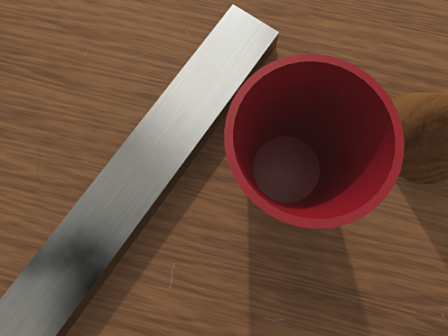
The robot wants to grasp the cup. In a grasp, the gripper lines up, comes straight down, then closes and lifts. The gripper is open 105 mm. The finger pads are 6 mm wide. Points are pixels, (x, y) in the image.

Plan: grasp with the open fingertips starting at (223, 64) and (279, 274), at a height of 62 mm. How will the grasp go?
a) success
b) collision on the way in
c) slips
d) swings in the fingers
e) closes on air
c
